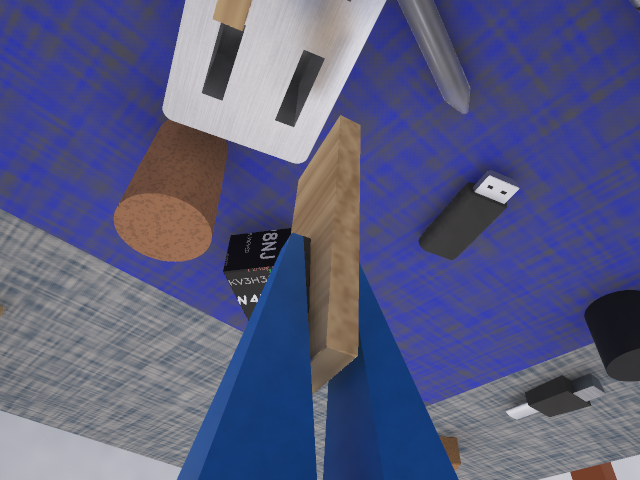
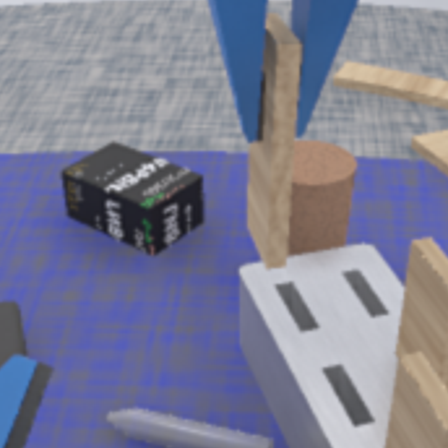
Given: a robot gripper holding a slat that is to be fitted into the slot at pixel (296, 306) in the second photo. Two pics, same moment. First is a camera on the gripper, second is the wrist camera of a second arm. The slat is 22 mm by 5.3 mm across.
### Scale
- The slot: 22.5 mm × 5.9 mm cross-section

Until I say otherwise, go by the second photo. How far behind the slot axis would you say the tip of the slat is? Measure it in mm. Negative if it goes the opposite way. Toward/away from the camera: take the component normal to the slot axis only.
-2.8
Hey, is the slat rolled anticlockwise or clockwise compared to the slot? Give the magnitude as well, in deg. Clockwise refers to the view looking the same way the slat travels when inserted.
5 degrees clockwise
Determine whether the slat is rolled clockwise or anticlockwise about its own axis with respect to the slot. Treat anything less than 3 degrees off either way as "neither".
Clockwise
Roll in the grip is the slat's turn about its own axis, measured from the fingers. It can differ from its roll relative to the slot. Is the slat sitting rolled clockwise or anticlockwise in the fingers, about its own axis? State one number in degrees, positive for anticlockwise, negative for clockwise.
0
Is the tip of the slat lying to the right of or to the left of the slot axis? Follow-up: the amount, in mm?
8.8 mm left
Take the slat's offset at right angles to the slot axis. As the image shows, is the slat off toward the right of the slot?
No
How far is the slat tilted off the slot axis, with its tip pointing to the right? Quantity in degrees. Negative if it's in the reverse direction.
-1
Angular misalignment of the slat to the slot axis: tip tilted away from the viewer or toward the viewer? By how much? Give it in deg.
1 degree toward
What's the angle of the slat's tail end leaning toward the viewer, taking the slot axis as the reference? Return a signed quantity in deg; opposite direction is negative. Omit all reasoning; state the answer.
-1
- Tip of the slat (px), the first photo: (327,153)
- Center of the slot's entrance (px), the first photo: (298,90)
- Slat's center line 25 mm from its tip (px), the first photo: (321,225)
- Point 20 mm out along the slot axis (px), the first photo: (293,133)
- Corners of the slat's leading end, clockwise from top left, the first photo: (340,114), (360,124), (317,187), (298,179)
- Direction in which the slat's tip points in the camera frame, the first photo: [0.06, -0.72, 0.69]
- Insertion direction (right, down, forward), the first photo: [0.03, -0.72, 0.69]
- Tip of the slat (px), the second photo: (265,245)
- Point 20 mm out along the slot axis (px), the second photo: (299,247)
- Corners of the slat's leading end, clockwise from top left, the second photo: (246,224), (265,223), (286,267), (266,269)
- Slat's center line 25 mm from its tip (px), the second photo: (269,162)
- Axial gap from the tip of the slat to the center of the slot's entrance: 22.4 mm
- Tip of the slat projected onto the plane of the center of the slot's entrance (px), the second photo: (264,311)
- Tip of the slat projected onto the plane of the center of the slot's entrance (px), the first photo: (329,104)
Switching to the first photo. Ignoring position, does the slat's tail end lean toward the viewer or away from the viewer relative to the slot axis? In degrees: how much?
0 degrees
